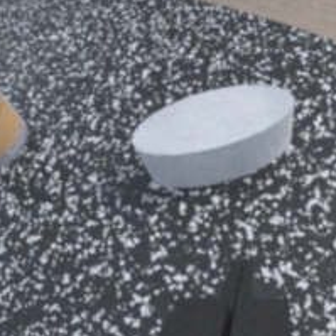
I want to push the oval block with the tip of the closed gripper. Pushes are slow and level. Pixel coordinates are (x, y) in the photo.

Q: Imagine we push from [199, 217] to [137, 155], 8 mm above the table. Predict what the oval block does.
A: It slides, and turns clockwise by about 15° (seen from above).
